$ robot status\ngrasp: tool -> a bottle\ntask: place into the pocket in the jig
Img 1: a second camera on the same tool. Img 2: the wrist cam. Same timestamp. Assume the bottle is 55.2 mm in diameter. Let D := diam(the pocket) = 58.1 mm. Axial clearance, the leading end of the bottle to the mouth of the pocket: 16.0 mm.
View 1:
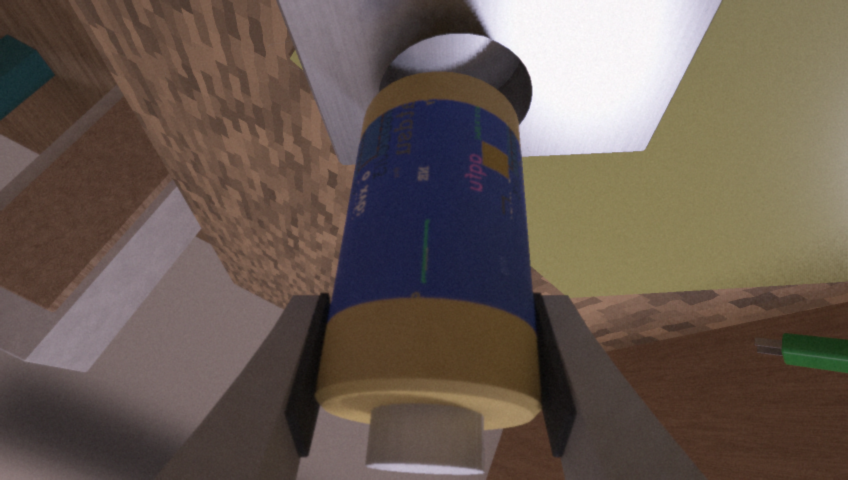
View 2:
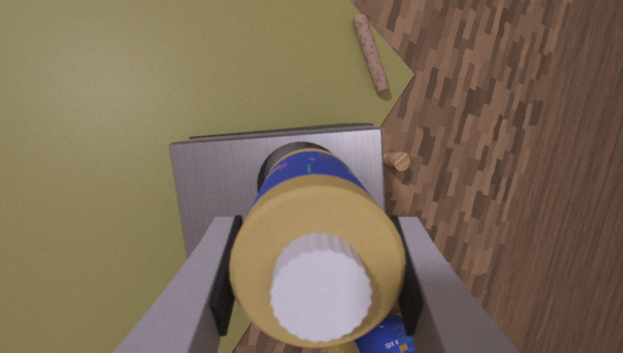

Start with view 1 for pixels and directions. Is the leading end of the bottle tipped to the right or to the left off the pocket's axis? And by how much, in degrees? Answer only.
Right, 3°

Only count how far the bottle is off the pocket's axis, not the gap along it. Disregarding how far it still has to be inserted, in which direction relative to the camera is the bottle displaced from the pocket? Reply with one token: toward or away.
toward

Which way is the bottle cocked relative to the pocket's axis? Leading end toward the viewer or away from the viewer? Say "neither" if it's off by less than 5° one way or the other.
neither
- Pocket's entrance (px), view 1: x=455, y=102
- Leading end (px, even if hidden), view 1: x=440, y=132
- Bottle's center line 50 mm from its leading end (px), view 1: x=435, y=253
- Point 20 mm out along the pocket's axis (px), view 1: x=456, y=142
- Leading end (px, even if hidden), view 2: x=310, y=193
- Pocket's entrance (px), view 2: x=301, y=186
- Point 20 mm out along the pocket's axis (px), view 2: x=300, y=194
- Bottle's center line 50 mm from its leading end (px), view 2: x=313, y=223
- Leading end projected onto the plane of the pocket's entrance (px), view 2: x=310, y=187
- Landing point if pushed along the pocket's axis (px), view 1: x=440, y=101
